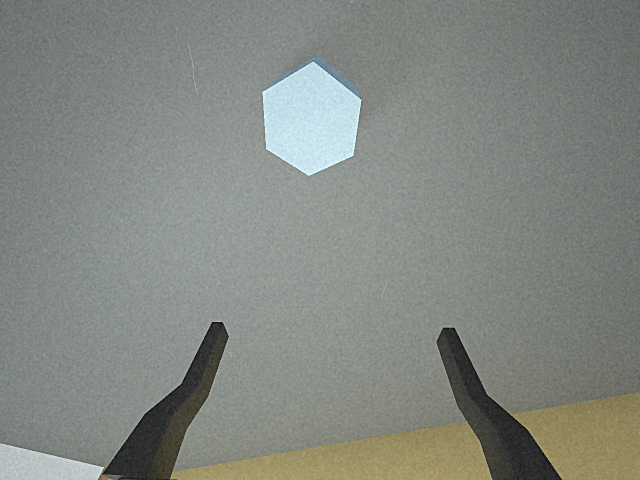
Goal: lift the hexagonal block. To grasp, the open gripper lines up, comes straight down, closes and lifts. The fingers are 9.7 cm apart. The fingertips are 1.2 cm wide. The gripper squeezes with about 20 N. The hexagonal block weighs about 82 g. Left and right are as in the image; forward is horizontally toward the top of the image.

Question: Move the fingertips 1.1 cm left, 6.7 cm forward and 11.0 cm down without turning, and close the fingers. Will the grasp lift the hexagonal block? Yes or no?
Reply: Yes

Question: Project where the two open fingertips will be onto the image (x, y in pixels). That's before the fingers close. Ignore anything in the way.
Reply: (241, 114) and (395, 113)

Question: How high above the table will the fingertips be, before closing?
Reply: 1.3 cm

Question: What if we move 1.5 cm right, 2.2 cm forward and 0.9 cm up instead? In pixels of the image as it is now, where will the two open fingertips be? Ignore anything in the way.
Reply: (243, 318) and (503, 324)

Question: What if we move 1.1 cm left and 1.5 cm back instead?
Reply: (211, 345) and (408, 351)

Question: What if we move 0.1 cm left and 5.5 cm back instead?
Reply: (245, 382) and (410, 388)

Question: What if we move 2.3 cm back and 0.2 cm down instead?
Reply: (237, 350) and (425, 356)

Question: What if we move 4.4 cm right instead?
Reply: (319, 333) and (539, 338)

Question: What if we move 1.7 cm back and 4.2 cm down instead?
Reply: (253, 286) and (410, 289)

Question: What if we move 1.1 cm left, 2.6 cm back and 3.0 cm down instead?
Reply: (232, 310) and (392, 313)

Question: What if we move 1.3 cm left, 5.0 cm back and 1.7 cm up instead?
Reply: (212, 409) and (396, 416)
